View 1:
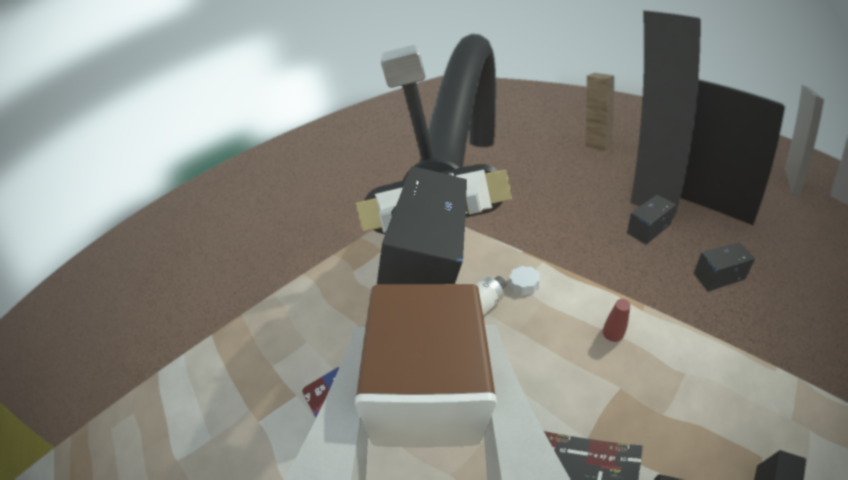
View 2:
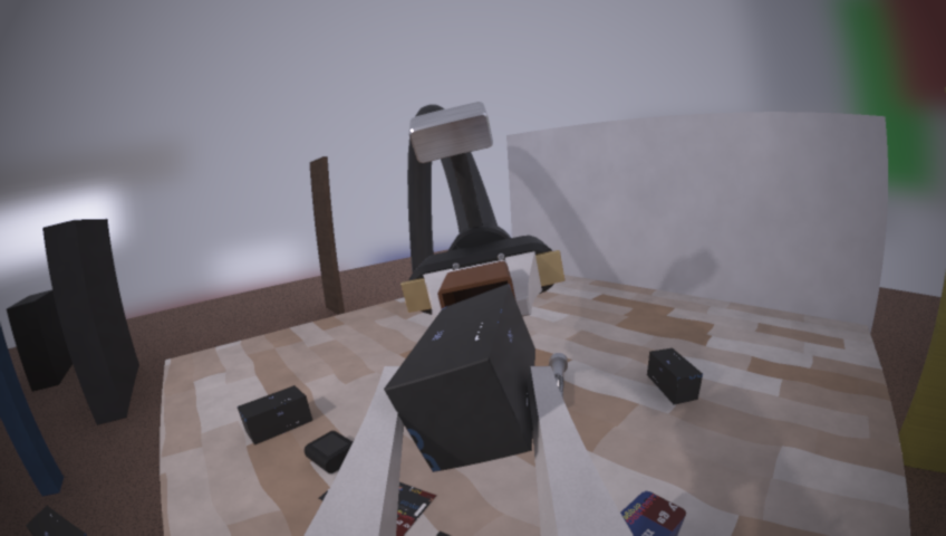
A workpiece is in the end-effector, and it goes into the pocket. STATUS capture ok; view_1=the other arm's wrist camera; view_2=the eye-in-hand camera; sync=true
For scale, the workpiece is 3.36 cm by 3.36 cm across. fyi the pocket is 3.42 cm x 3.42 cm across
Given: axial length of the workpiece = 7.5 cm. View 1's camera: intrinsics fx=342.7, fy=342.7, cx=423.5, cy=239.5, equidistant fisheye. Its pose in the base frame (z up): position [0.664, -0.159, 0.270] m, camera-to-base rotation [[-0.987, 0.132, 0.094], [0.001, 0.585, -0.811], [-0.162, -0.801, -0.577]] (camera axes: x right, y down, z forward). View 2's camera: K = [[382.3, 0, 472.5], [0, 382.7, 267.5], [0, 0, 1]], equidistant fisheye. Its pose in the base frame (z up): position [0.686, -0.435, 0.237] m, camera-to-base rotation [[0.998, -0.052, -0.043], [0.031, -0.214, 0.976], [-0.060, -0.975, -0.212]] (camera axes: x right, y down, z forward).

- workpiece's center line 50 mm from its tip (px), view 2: (471, 381)
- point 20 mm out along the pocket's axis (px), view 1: (424, 283)
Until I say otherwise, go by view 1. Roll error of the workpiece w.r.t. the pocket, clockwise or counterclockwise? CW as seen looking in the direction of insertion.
counterclockwise
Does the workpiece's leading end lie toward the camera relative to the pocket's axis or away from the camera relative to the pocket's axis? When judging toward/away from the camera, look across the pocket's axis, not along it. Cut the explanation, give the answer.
toward
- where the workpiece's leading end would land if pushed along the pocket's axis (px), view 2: (488, 315)
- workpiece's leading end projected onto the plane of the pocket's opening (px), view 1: (414, 317)
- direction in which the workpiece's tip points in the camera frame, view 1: [-0.13, 0.60, -0.79]
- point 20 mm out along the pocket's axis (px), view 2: (480, 332)
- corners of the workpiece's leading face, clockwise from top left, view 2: (443, 308), (508, 284), (534, 347), (471, 367)
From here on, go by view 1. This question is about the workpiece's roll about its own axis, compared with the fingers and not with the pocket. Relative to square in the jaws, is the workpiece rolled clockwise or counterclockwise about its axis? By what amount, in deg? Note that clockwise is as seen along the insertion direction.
counterclockwise, 23.7°
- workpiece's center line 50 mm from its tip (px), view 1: (428, 219)
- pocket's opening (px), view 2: (481, 318)
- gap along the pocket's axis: 20 mm
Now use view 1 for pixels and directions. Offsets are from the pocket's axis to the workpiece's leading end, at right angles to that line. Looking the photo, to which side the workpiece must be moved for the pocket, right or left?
Right
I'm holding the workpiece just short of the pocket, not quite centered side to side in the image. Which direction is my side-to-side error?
Leftward.
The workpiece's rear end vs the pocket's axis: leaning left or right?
right
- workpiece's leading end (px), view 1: (415, 282)
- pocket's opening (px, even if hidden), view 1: (425, 319)
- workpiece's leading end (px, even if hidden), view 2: (489, 328)
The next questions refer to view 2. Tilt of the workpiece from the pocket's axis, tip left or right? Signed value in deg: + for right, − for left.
7.3
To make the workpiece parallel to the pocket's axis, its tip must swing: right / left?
left
